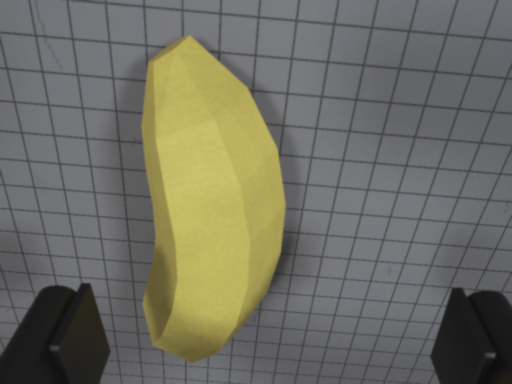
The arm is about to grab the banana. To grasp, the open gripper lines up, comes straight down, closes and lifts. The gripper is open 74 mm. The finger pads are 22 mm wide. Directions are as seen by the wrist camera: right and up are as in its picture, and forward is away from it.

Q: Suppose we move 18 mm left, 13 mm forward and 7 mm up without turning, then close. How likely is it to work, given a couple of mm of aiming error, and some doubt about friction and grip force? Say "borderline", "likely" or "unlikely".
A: borderline
